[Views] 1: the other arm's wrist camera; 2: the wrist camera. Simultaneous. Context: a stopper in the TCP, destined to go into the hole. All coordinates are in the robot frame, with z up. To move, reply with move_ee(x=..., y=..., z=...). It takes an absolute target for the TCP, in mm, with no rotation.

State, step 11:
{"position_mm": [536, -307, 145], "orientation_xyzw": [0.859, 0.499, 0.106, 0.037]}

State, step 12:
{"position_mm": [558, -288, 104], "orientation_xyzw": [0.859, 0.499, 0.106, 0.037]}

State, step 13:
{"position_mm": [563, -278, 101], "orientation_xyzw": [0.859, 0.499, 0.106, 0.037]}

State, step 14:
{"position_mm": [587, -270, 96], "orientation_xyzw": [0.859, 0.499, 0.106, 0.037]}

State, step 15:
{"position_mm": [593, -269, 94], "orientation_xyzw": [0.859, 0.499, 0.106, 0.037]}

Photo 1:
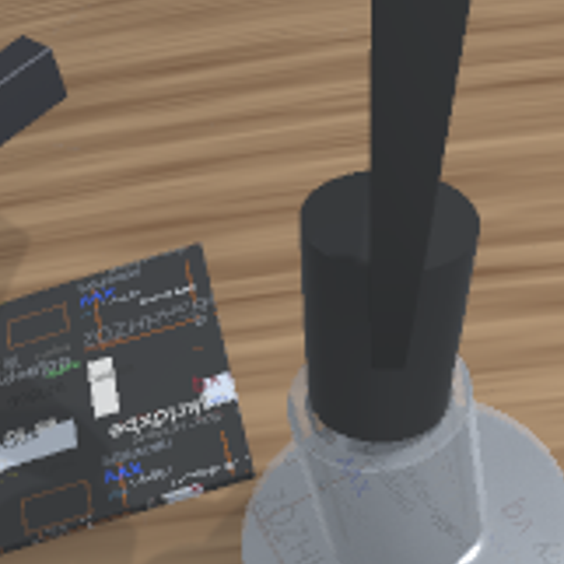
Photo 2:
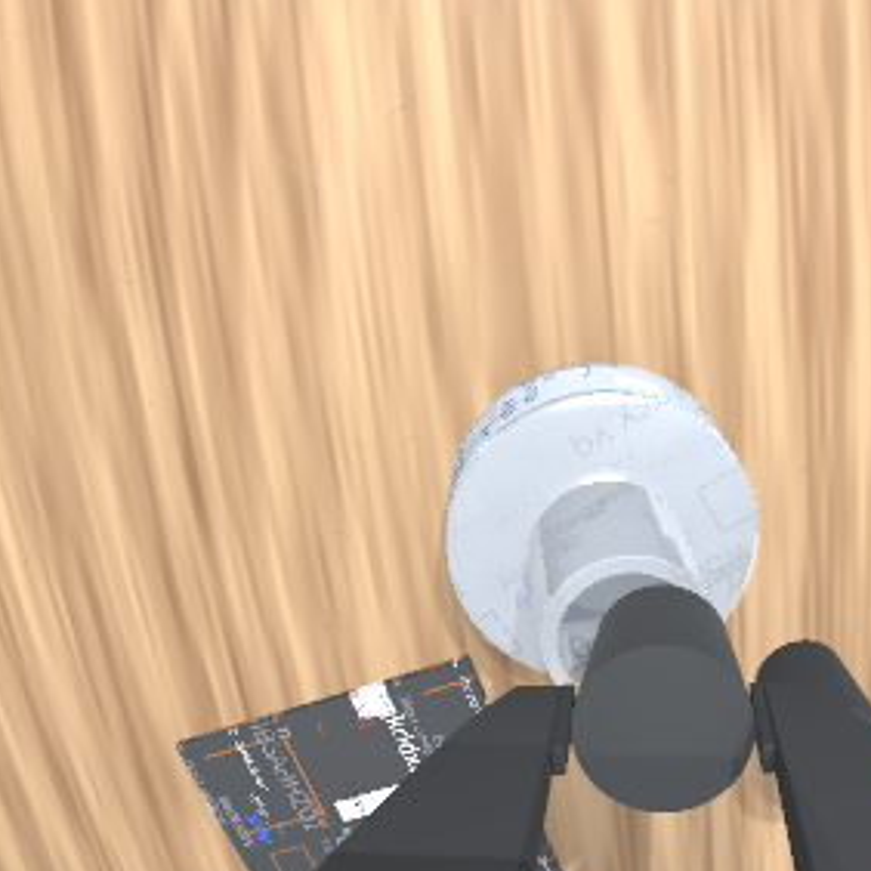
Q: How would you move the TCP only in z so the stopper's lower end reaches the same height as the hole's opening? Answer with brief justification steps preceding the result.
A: Now at [593, -269, 94]
Move by [0, 0, -6]
x: 593 + 0 = 593
y: -269 + 0 = -269
z: 94 - 6 = 88
Final answer: move_ee(x=593, y=-269, z=88)

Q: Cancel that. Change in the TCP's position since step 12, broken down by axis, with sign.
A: [35, 19, -10]
